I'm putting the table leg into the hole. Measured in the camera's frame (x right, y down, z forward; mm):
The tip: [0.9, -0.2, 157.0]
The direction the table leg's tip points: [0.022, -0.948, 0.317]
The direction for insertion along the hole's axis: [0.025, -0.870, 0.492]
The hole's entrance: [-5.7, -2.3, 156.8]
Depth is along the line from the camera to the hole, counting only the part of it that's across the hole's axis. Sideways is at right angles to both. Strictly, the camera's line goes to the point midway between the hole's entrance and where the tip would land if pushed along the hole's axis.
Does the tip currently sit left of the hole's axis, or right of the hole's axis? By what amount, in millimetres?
right, 7 mm
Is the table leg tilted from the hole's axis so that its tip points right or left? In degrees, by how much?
0°
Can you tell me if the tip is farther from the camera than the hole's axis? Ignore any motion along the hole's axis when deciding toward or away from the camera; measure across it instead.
yes
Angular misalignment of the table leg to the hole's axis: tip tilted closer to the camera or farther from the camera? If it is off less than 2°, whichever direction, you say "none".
closer
